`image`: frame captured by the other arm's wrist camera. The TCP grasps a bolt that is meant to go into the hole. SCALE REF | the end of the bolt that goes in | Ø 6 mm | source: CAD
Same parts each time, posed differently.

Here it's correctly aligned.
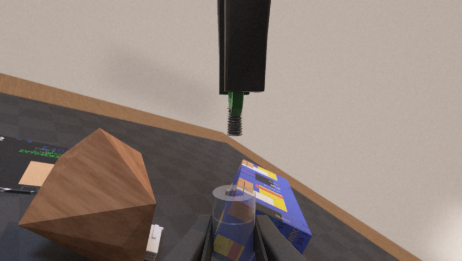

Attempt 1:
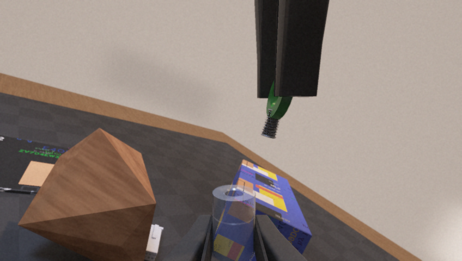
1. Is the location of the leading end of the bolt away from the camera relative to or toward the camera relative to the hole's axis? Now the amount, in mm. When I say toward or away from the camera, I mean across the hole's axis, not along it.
Away, 2.4 mm
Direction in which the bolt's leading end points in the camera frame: [-0.25, 0.96, 0.12]

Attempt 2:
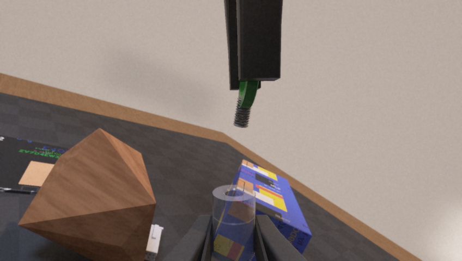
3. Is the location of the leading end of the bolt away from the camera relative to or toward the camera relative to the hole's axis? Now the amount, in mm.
Away, 1.9 mm
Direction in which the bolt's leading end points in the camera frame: [-0.16, 0.95, 0.29]

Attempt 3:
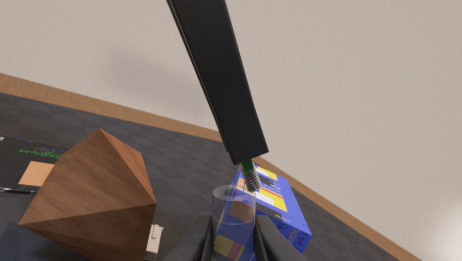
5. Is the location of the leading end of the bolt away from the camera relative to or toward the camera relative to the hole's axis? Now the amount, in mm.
Away, 1.5 mm
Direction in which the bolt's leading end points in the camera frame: [0.34, 0.94, 0.10]

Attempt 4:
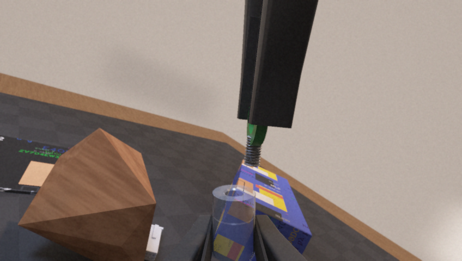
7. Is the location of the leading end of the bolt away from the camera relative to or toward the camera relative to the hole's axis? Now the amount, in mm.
Toward, 3.8 mm
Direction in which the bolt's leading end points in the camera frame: [-0.11, 0.99, 0.10]

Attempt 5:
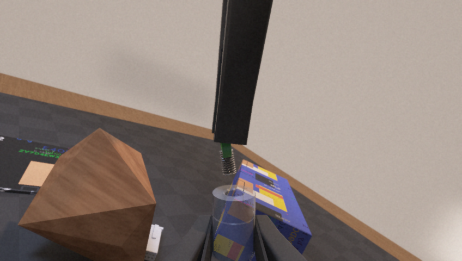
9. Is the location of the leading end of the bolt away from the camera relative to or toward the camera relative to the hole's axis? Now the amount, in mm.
Away, 10.7 mm
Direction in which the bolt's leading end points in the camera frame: [0.15, 0.99, 0.03]

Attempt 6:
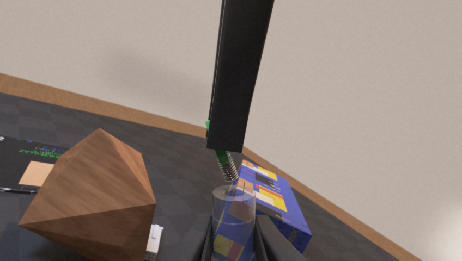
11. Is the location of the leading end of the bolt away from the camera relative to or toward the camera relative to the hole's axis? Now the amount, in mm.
Away, 5.5 mm
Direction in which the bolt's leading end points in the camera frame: [0.34, 0.93, 0.16]

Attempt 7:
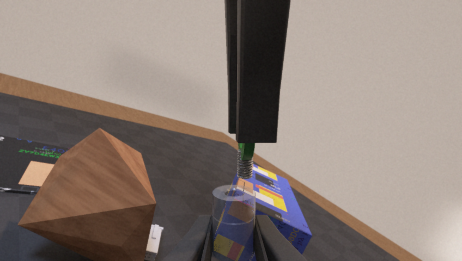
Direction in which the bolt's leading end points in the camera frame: [-0.01, 0.99, 0.16]
